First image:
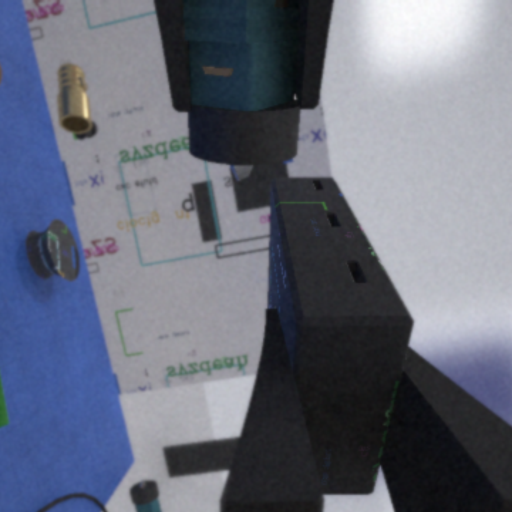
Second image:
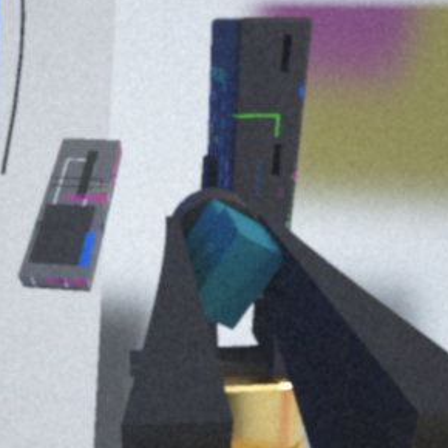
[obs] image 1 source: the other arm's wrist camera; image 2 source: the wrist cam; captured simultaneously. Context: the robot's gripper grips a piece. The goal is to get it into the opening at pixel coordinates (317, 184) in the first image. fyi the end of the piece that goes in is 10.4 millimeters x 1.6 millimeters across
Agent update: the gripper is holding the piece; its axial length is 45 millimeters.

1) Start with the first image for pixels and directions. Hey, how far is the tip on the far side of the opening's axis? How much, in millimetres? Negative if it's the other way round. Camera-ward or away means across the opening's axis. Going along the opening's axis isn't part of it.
-50.6

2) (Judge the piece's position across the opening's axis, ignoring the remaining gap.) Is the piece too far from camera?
No

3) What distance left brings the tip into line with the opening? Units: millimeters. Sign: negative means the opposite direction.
-21.3

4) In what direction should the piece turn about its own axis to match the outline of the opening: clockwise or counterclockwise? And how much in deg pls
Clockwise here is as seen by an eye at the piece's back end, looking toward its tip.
Counterclockwise, 31 degrees

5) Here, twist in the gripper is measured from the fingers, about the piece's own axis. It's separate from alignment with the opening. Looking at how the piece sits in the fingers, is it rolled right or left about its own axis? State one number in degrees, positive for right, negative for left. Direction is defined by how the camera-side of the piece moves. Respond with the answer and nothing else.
-31

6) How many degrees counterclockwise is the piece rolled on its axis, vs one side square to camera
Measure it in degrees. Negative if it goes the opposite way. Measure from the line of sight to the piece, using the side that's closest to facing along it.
-30

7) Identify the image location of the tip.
(243, 178)

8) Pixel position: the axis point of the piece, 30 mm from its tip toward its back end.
(245, 30)

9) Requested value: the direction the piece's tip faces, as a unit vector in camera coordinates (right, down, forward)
[-0.02, 0.82, 0.57]

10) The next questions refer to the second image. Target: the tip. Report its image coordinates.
(206, 220)

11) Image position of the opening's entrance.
(285, 54)

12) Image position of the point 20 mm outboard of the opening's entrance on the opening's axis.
(306, 58)

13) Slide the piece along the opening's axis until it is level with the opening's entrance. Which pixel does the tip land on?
(199, 204)

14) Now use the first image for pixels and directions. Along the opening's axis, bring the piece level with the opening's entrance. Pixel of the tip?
(243, 240)
